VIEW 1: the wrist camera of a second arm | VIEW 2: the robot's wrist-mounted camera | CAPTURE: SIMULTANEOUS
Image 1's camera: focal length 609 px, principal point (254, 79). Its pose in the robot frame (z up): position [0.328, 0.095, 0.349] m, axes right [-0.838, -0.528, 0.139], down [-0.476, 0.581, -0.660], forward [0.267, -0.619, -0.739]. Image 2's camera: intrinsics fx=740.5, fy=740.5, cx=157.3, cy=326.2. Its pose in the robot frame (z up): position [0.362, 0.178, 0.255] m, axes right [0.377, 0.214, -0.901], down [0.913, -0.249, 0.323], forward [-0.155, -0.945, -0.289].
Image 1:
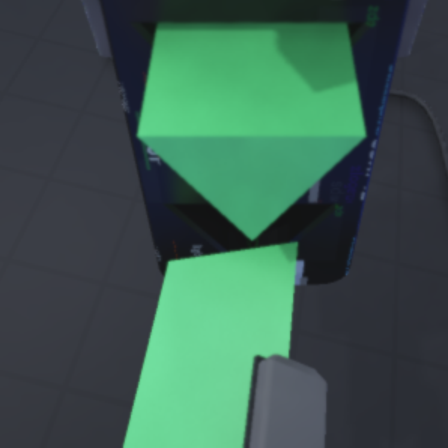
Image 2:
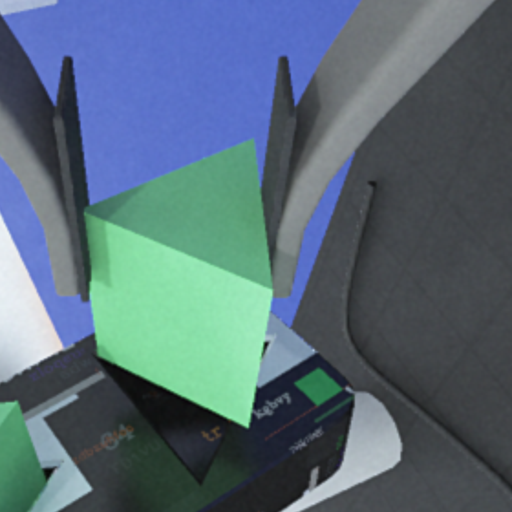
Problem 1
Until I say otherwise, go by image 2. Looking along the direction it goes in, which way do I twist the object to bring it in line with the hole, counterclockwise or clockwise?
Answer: Twist it 26° clockwise.

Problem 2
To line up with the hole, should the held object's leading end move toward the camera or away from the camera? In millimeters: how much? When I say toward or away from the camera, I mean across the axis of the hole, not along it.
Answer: away, 0.1 mm

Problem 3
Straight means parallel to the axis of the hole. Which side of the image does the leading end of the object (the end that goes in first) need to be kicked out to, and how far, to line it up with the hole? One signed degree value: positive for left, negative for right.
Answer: -3°

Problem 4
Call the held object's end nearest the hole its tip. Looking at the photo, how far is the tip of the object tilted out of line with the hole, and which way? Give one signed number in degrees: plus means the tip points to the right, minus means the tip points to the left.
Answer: -3°

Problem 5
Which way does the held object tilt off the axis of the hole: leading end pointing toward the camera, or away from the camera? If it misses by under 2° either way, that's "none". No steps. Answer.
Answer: away

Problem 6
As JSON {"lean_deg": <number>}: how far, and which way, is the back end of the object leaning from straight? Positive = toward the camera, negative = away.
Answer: {"lean_deg": 6}
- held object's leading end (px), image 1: (249, 273)
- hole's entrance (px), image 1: (252, 231)
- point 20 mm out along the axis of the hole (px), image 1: (252, 306)
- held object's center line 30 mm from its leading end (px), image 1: (231, 402)
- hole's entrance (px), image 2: (188, 386)
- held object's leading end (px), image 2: (194, 354)
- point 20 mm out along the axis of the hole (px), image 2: (184, 325)
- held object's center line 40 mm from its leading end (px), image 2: (200, 221)
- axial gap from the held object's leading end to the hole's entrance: 10.9 mm
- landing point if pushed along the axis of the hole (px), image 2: (195, 385)
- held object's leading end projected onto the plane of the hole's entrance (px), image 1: (249, 234)
